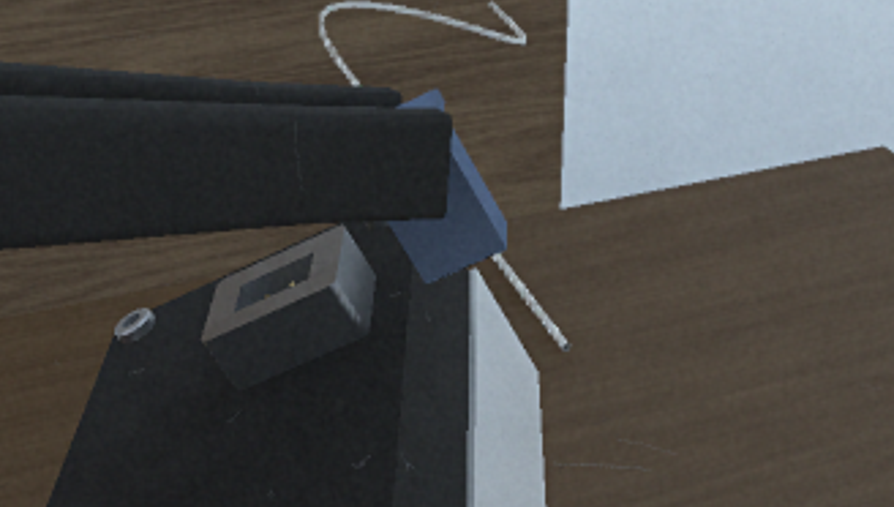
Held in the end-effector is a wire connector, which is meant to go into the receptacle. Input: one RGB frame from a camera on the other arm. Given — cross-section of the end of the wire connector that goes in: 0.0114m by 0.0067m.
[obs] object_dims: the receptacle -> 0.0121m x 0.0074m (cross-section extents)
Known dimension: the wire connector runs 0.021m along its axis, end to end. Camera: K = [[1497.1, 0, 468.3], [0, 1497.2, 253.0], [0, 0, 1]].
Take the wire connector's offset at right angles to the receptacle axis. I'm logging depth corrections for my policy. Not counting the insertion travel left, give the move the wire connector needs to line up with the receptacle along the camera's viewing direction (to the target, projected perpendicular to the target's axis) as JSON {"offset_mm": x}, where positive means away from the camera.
{"offset_mm": 26.3}

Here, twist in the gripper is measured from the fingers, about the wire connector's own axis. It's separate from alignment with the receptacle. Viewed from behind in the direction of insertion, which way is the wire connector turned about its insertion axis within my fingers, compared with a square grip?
Clockwise

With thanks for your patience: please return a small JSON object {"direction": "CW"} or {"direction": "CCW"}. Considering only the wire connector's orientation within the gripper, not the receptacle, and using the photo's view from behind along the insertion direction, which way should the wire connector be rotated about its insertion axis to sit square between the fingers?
{"direction": "CCW"}

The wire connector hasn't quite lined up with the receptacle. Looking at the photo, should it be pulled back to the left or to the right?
It should be pulled back to the left.
